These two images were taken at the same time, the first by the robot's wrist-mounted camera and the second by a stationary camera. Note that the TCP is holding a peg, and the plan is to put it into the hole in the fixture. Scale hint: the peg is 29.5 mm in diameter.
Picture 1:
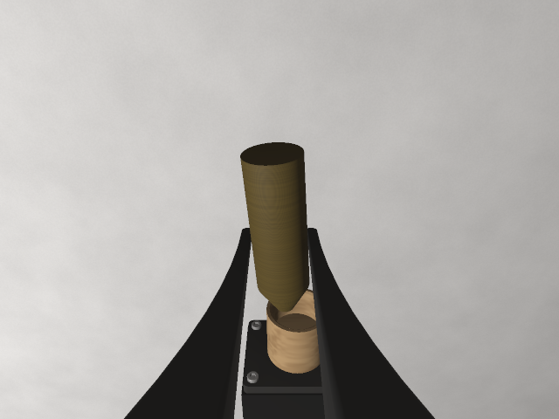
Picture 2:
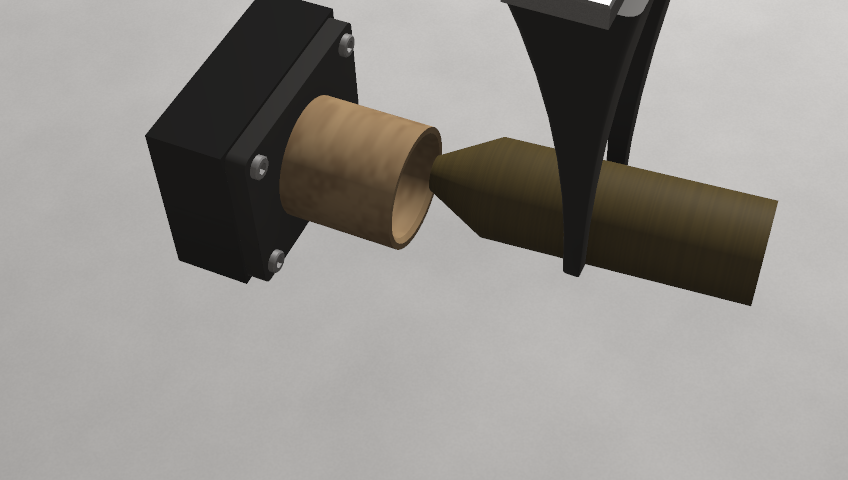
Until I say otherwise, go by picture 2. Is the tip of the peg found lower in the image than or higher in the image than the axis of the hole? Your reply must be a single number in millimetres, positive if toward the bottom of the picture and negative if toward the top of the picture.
-5.9
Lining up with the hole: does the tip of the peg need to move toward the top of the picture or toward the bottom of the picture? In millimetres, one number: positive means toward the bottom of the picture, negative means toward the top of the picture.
5.9
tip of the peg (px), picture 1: [285, 305]
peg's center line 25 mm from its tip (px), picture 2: [518, 193]
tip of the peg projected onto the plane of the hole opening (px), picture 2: [426, 170]
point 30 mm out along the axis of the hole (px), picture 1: [298, 267]
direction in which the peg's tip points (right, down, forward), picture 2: [-0.94, -0.24, 0.24]
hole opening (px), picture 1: [297, 308]
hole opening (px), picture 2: [416, 188]
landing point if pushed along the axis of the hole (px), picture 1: [285, 308]
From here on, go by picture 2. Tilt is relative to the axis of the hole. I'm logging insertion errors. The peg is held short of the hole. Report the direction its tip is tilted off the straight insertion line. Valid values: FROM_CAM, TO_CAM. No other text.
TO_CAM
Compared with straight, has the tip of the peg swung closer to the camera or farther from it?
closer
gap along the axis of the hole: 2.7 mm
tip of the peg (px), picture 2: [435, 173]
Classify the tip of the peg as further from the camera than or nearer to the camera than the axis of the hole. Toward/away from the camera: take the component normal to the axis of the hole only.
further
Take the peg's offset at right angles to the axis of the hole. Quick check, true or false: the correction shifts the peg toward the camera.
True
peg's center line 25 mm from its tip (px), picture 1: [282, 272]
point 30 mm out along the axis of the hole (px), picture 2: [514, 219]
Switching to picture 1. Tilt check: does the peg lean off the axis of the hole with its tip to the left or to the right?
right
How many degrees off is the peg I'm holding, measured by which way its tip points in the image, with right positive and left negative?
4°
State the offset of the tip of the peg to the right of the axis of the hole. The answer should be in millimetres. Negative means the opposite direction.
-7.1
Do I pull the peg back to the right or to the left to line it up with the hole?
right
